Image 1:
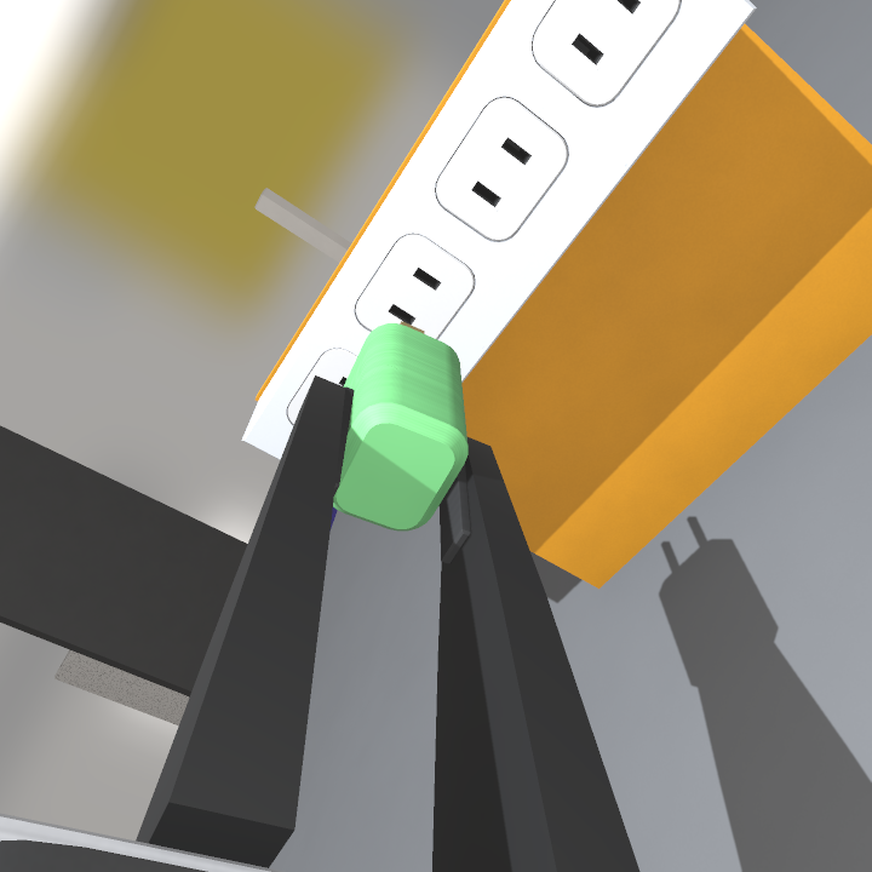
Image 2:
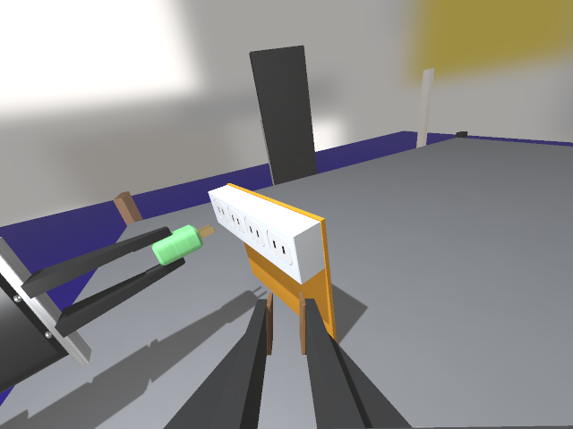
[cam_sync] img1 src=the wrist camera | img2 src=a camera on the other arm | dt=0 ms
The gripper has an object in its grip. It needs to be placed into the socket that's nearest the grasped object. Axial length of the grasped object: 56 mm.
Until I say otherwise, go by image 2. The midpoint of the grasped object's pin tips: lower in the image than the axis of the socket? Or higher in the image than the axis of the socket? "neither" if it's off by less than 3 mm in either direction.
neither
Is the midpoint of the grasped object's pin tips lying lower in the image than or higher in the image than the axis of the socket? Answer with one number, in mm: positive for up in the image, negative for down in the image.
2.1
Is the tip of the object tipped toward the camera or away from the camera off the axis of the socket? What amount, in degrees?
Toward, 1 degree
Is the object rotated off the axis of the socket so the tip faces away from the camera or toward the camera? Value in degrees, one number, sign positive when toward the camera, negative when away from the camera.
1
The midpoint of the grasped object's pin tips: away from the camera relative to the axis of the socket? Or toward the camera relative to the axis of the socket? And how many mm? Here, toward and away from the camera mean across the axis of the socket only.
Away, 4.6 mm
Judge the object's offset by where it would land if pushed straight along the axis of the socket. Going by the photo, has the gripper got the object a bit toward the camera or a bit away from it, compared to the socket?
A bit away from the camera, 4.6 mm.
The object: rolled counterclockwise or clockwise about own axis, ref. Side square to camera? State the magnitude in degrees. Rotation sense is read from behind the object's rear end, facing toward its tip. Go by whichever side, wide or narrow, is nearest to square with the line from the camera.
Hard to tell from this view: probably between 31 degrees clockwise and 4 degrees counterclockwise. A closer look or another angle would help.
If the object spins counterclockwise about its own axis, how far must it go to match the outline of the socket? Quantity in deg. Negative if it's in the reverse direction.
-8
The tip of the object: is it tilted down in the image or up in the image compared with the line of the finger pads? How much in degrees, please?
0 degrees
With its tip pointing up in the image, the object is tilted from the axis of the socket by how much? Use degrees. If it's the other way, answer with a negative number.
1
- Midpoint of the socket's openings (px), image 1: (414,297)
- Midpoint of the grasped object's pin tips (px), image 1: (401,348)
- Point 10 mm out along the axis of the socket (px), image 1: (413,310)
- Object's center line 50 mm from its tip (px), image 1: (395,461)
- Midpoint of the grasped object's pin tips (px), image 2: (212,228)
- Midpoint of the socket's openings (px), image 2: (235,219)
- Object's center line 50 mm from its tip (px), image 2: (162,251)
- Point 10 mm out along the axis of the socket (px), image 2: (227,223)
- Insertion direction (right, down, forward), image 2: [0.78, -0.39, 0.50]
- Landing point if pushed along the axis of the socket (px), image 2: (233,218)
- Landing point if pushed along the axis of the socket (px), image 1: (404,311)
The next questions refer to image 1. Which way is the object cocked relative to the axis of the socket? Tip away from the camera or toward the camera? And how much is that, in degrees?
Toward, 1 degree
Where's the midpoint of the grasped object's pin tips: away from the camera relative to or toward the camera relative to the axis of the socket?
Away
